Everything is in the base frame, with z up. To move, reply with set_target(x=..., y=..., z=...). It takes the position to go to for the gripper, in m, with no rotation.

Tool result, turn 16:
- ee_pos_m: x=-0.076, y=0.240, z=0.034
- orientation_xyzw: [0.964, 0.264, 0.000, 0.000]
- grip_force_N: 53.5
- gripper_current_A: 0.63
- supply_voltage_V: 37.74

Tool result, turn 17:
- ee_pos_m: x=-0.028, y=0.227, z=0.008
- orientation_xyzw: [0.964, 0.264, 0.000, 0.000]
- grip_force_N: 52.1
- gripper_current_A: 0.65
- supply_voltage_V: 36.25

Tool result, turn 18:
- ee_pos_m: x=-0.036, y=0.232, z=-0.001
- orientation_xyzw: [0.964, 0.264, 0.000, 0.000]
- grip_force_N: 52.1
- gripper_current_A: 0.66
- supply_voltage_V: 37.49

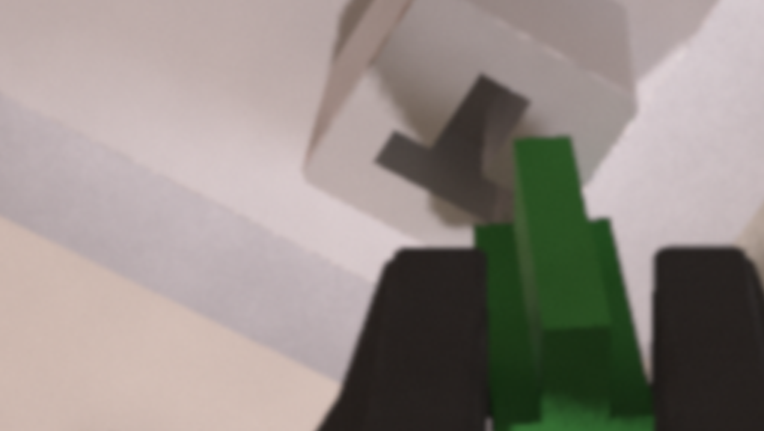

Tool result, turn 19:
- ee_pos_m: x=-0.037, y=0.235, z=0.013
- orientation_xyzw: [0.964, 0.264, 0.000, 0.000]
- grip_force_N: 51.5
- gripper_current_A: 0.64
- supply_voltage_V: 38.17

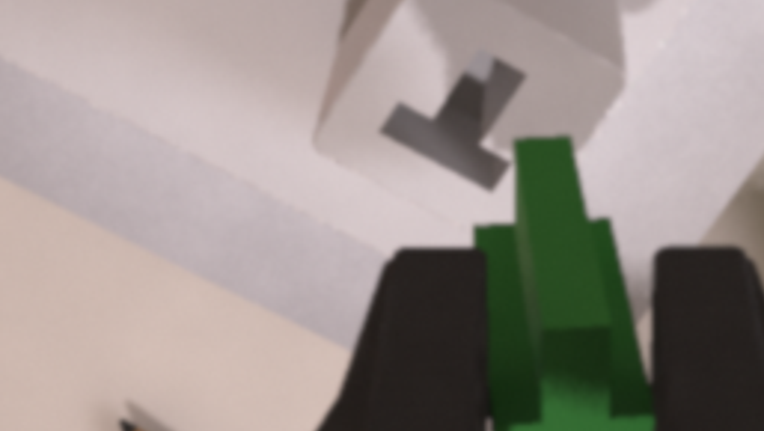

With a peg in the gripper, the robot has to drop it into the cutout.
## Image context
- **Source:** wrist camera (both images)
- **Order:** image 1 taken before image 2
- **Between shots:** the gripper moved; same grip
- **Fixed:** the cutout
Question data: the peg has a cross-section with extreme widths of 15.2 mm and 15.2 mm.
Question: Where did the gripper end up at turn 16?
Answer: x=-0.076, y=0.240, z=0.034
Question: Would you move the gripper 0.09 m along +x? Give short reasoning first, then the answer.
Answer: Now at x=-0.037, y=0.235, z=0.013
Move by x=0.090, y=0.000, z=0.000
x: -0.037 + 0.090 = 0.053
y: 0.235 + 0.000 = 0.235
z: 0.013 + 0.000 = 0.013
Answer: set_target(x=0.053, y=0.235, z=0.013)
